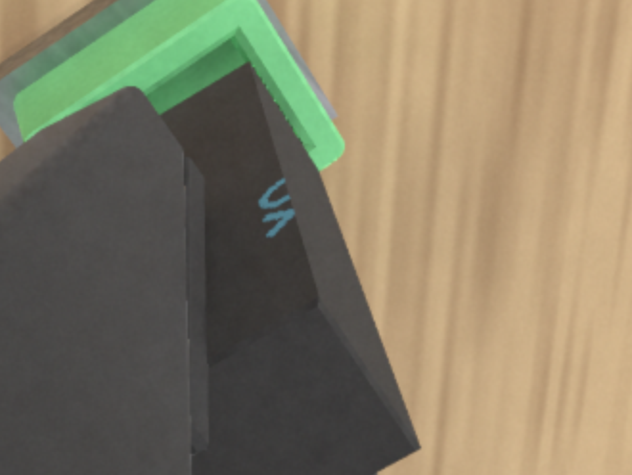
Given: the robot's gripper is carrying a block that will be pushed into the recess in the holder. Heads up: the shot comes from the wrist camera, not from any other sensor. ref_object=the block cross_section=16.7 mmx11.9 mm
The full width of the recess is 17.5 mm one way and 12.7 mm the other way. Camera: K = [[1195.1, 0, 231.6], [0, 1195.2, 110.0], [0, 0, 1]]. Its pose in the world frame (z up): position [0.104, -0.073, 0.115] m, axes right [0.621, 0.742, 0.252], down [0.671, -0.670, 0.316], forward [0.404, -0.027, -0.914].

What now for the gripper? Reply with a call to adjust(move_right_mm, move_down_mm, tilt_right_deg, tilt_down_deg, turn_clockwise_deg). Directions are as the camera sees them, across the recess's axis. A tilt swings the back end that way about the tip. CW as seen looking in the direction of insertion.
adjust(0.0, -0.1, 10, -2, 0)
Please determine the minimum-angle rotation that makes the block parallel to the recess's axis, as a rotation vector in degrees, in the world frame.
[-9, 5, 0]
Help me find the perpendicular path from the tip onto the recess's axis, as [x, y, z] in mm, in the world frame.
[0.0, 0.0, 0.0]
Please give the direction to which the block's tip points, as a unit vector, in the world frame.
[0.08, 0.15, -0.98]
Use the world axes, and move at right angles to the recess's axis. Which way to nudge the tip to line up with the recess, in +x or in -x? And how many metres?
0.000 m
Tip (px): (201, 163)
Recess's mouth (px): (191, 147)
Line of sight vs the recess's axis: 24 deg
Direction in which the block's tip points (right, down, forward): [-0.08, -0.36, 0.93]
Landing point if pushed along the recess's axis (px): (191, 148)
